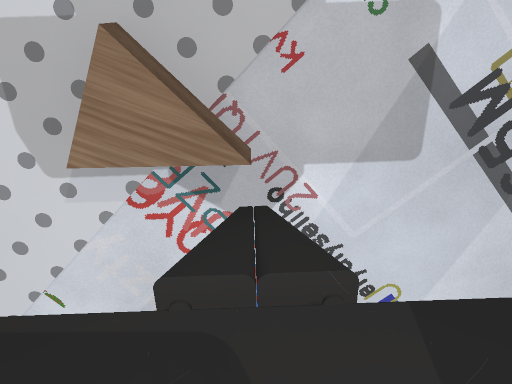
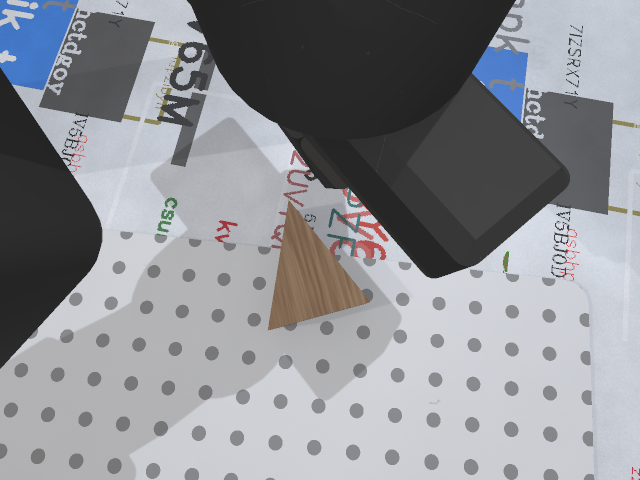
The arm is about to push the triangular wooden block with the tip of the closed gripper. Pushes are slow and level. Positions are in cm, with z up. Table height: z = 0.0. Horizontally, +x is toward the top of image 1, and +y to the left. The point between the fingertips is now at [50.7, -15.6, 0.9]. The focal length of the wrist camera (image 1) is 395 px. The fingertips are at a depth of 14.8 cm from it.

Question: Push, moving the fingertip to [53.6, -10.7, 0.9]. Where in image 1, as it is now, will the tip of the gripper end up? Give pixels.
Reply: [109, 152]

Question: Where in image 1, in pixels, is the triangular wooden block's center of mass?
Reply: [147, 117]

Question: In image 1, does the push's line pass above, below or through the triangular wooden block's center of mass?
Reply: Below it

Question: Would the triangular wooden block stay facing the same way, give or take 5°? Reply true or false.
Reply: false

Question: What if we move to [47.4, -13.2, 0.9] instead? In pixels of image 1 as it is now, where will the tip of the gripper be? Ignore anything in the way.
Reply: [194, 298]

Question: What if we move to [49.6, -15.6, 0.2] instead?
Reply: [253, 241]

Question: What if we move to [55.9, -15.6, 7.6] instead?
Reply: [260, 149]
